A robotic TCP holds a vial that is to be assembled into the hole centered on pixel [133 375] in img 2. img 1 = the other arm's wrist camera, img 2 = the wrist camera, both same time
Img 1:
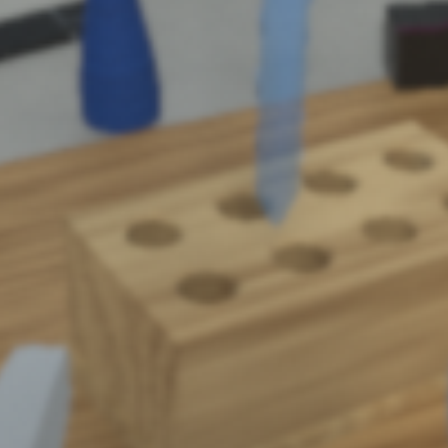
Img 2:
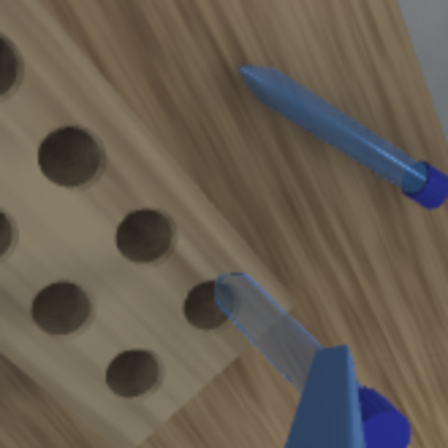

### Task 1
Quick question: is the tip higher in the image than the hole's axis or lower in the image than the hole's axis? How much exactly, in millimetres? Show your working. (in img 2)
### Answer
Tip at (221, 278), hole at (133, 375)
Gap along the axis ≈ 13.7 mm
Pushed straight in, it lands at (197, 254)
Its miss has a component of 103.5 px up in the image
Scale that way ≈ 4.23 px/mm
Offset = 103.5 / 4.23 = 24.5 mm
So: 24.5 mm higher
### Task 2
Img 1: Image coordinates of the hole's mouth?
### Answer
(153, 230)
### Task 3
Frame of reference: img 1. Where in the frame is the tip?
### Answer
(275, 222)
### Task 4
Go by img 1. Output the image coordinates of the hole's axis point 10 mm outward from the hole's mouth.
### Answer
(153, 189)
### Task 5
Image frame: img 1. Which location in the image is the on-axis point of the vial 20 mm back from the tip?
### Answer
(279, 129)
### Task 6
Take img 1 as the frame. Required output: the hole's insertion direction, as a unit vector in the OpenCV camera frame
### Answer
[-0.03, 0.85, 0.53]
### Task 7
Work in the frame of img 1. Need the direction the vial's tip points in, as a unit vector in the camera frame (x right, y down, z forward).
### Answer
[-0.03, 0.85, 0.53]
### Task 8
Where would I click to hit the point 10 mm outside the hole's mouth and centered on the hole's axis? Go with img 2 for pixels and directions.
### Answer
(148, 396)
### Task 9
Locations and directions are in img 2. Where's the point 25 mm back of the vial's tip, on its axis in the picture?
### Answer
(270, 328)
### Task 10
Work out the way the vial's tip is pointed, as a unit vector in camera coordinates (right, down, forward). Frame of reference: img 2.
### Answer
[-0.51, -0.45, 0.73]
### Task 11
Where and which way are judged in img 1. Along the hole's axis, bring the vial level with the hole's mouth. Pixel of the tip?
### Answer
(272, 282)
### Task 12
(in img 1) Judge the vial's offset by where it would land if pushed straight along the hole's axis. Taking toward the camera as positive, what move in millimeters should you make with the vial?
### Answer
-18.0 mm
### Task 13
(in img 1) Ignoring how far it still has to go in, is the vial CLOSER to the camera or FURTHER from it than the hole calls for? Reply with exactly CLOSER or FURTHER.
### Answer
CLOSER
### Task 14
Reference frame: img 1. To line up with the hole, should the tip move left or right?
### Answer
left
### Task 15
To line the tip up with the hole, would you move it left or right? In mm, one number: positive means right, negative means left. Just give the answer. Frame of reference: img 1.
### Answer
-24.0
